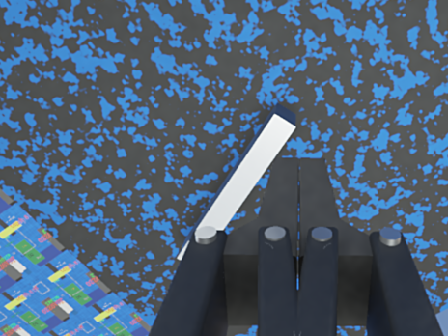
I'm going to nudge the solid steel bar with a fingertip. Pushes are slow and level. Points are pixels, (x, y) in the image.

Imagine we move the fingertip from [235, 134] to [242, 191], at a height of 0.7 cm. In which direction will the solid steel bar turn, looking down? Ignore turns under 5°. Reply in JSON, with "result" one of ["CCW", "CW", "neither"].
{"result": "CW"}
